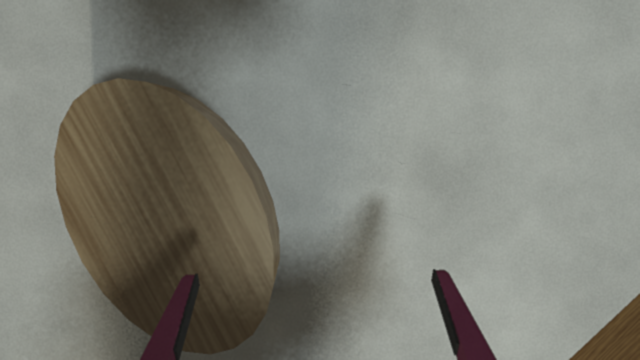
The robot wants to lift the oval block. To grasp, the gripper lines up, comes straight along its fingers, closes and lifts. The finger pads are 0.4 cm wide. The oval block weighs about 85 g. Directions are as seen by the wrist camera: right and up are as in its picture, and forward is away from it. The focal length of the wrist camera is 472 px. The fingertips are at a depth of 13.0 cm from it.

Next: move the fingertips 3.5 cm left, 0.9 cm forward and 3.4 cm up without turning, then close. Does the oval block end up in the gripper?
No.
